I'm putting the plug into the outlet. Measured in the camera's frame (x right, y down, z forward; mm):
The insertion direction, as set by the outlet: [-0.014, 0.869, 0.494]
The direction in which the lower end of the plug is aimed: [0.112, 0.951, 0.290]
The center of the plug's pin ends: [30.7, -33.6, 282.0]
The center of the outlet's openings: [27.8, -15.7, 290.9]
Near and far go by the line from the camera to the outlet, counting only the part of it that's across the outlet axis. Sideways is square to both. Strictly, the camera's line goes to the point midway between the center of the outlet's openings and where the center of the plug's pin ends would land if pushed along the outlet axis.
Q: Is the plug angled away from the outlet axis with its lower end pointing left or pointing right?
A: right
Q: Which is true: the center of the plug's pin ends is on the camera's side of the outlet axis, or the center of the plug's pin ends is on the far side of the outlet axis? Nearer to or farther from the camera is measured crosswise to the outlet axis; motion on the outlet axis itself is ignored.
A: far side
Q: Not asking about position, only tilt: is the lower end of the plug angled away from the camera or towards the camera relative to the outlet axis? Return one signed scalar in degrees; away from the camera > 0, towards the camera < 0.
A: -12
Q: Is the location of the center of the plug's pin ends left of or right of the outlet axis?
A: right
